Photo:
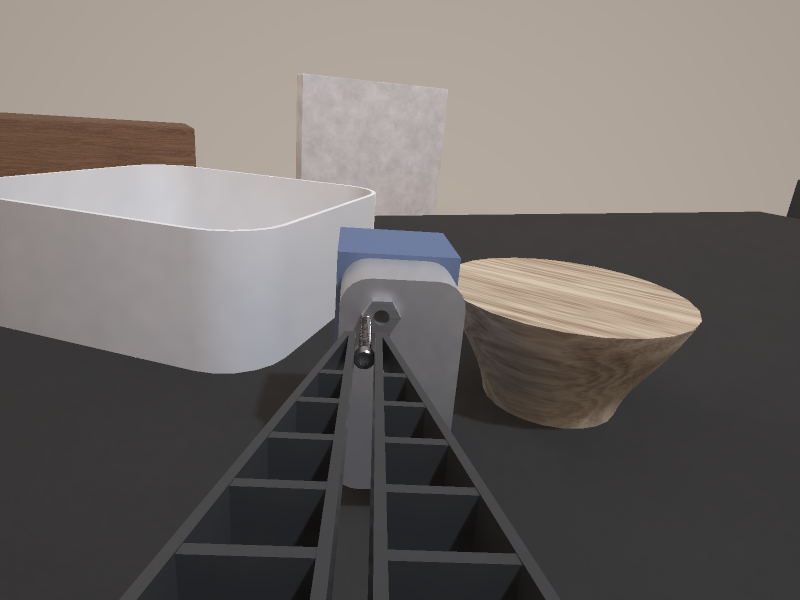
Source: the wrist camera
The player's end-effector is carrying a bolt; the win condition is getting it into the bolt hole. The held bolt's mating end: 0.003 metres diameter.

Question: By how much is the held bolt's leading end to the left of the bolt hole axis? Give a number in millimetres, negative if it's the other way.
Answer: +4
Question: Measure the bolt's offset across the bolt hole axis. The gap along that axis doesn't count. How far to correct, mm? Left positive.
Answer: -4 mm
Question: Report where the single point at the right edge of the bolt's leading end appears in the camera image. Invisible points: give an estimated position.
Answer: [372, 320]
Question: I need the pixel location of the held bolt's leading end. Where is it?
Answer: [366, 320]
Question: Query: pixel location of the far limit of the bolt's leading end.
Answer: [367, 325]
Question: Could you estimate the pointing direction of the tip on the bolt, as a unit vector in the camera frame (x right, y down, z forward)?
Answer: [-0.04, -0.33, 0.94]
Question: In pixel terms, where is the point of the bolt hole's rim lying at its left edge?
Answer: [373, 318]
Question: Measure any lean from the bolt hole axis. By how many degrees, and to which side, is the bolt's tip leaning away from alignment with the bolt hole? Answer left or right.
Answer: 2 degrees, right
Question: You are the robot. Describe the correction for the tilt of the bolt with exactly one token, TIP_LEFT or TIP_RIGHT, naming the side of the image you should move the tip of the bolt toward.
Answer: TIP_LEFT
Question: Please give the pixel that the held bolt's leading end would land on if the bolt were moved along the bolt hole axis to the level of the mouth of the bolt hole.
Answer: [366, 319]
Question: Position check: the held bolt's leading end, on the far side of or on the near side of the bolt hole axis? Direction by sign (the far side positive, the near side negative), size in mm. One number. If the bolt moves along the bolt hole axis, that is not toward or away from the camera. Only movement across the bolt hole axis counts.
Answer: 0
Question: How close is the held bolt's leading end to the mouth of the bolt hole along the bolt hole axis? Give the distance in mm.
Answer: 1 mm
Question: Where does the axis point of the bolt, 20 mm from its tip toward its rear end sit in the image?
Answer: [364, 353]
